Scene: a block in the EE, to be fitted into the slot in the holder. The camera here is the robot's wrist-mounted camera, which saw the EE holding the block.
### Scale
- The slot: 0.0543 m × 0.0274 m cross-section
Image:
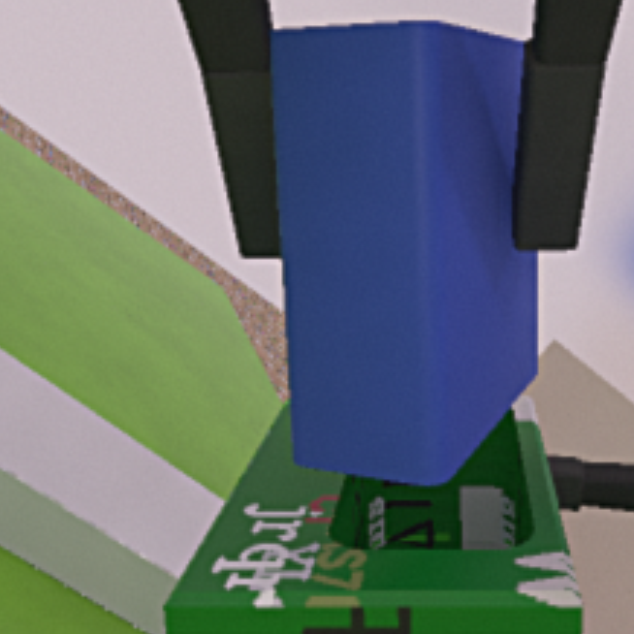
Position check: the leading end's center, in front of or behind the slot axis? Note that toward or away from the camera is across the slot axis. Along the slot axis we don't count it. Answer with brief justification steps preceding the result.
Leading end at (431, 411), slot at (436, 461)
Gap along the axis ≈ 9.3 mm
Pushed straight in, it lands at (432, 468)
Its miss has a component of 6.8 px toward the viewer
Scale that way ≈ 2.66 px/mm
Offset = 6.8 / 2.66 = 2.6 mm
Answer: in front
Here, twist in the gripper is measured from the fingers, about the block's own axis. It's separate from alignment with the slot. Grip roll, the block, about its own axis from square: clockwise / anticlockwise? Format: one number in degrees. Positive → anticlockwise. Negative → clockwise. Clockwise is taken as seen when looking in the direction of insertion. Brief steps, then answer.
Across its leading end, its midline runs from (366, 403) to (501, 419)
Square in the fingers, that would run from (358, 413) to (503, 408)
So it's rolled about 23° clockwise
Answer: -23
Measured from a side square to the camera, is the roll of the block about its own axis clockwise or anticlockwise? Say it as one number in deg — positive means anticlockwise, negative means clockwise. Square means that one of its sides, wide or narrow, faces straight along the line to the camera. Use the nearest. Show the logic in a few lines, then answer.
Across its leading end, its midline runs from (366, 403) to (501, 419)
Square to the camera, that would run from (358, 412) to (503, 409)
So it's rolled about 22° clockwise
Answer: -22
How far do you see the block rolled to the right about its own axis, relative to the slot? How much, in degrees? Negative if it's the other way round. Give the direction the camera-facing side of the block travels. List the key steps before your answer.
Across its leading end, its midline runs from (366, 403) to (501, 419)
Matched to the slot, that would run from (359, 411) to (504, 410)
So it's rolled about 20° to the left
Answer: -20
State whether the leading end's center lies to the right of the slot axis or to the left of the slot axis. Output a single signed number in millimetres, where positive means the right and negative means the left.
-0.6
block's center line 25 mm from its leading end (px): (427, 250)
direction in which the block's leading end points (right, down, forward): [0.02, 0.98, 0.19]
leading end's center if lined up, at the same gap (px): (434, 405)
